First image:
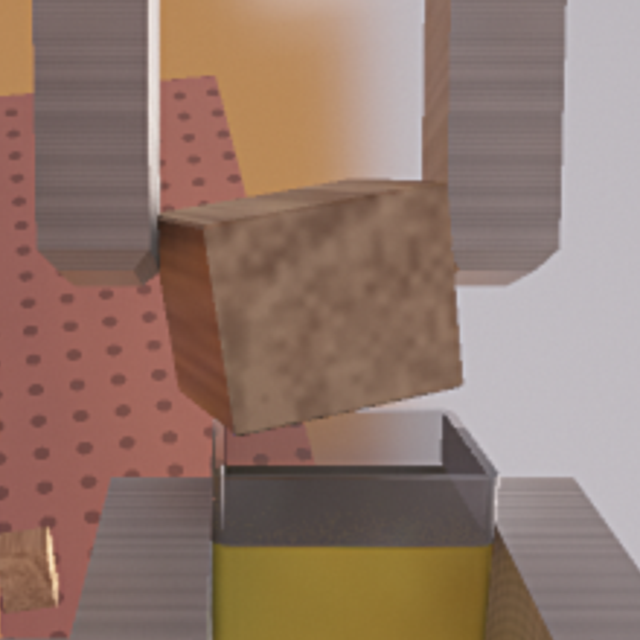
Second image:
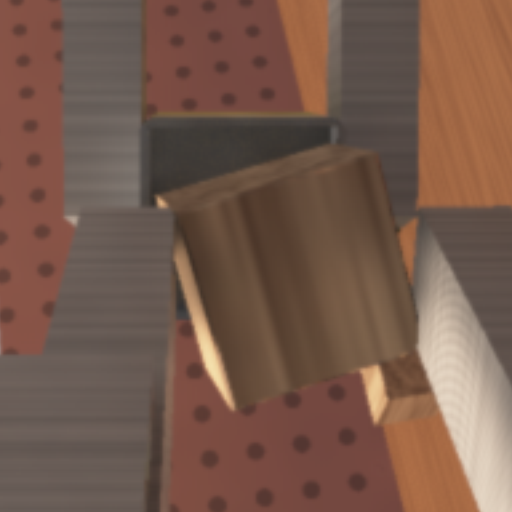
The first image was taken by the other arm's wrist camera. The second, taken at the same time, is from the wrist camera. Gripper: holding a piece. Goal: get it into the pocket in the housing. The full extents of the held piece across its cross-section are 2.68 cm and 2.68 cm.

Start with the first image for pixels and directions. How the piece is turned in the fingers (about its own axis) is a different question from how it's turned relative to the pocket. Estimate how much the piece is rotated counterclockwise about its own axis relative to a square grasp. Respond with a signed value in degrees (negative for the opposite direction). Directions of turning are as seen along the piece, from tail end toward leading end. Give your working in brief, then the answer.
Across its leading end, its midline runs from (208, 413) to (411, 369)
Square in the fingers, that would run from (204, 406) to (419, 374)
So it's rolled about 16° counterclockwise
Answer: 16
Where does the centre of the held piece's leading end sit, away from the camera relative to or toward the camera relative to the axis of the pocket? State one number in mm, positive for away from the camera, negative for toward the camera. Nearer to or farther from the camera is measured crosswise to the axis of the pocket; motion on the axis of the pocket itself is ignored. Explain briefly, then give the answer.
Leading end at (311, 390), pocket at (343, 440)
Gap along the axis ≈ 4.8 mm
Pushed straight in, it lands at (310, 429)
Its miss has a component of 9.7 px away from the camera
Scale that way ≈ 2.18 px/mm
Offset = 9.7 / 2.18 = 4.4 mm
Answer: 4.4
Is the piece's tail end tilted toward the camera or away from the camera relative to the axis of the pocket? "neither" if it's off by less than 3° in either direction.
neither
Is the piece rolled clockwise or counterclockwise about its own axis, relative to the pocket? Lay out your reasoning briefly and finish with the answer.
Across its leading end, its midline runs from (208, 413) to (411, 369)
Matched to the pocket, that would run from (204, 406) to (419, 374)
So it's rolled about 16° counterclockwise
Answer: Counterclockwise
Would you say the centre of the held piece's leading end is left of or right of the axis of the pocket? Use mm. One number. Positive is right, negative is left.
-4.0
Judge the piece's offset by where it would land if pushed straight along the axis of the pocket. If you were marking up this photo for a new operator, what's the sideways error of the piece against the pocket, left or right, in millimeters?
Left, 4.0 mm
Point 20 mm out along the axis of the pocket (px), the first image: (349, 266)
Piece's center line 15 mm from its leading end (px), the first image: (295, 264)
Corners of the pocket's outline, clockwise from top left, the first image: (224, 410), (443, 410), (488, 475), (223, 475)
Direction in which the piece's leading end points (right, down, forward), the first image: [0.15, 0.92, 0.35]
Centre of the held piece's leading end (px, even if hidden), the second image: (267, 255)
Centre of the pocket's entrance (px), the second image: (242, 219)
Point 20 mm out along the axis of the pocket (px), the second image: (248, 238)
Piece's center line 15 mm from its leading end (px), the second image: (291, 273)
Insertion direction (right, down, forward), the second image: [-0.01, -0.14, 0.99]
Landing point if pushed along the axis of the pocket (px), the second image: (265, 250)
